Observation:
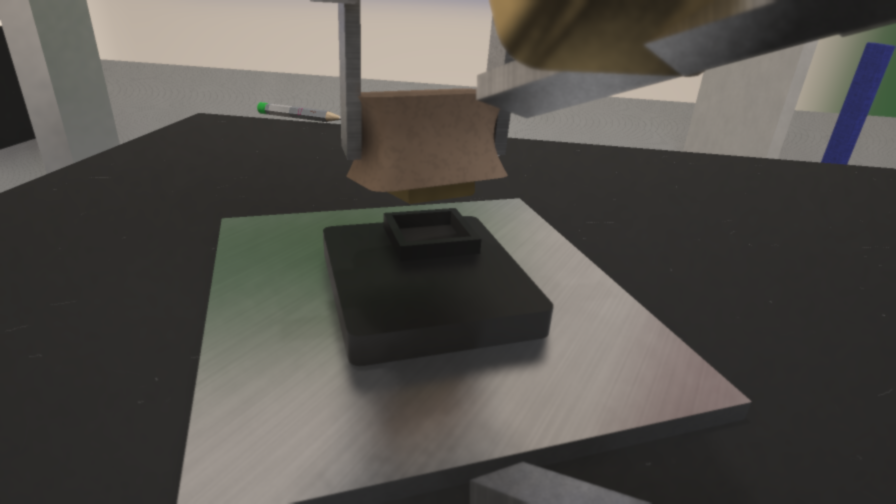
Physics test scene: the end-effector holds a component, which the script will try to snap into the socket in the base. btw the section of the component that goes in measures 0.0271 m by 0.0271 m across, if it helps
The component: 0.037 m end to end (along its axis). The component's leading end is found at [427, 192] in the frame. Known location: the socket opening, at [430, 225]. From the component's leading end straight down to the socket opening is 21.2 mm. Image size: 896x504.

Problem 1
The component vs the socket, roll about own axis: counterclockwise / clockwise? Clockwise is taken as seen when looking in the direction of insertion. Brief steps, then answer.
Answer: Across its leading end, its midline runs from [396, 196] to [456, 189]
Matched to the socket, that would run from [394, 195] to [458, 190]
So it's rolled about 10° counterclockwise
=> counterclockwise

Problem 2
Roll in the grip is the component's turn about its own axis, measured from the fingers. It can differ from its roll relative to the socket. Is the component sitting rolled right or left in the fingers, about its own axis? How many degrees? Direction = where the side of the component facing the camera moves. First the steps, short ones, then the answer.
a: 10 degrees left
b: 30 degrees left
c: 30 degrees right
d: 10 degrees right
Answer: Across its leading end, its midline runs from [396, 196] to [456, 189]
Square in the fingers, that would run from [394, 195] to [458, 190]
So it's rolled about 10° right
=> d

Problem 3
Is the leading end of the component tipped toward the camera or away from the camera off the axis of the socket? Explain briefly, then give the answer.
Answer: If it were straight, the component would be seen about 69° from end-on
It's seen about 77° from end-on
Its tail end leans 77 - 69 = 8° away from the camera, so its leading end points toward the camera
=> toward

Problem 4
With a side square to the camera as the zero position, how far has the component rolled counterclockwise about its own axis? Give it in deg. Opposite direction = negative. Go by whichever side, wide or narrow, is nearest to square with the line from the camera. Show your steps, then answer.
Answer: Across its leading end, its midline runs from [396, 196] to [456, 189]
Square to the camera, that would run from [393, 193] to [460, 192]
So it's rolled about 25° counterclockwise
=> +25

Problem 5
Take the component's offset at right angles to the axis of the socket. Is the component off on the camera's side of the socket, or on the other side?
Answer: the camera's side

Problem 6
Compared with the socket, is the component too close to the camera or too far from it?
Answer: Too close

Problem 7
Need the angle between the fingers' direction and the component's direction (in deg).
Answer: 11 degrees

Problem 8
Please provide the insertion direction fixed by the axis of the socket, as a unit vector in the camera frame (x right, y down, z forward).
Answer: [-0.05, 0.89, 0.45]

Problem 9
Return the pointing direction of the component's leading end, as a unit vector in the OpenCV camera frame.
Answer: [0.01, 0.94, 0.33]

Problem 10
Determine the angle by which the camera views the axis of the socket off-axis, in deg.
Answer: 66 degrees

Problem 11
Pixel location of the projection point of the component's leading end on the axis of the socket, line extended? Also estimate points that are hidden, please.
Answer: [432, 178]

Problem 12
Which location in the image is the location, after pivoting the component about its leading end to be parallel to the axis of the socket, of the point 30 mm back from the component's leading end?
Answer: [430, 115]
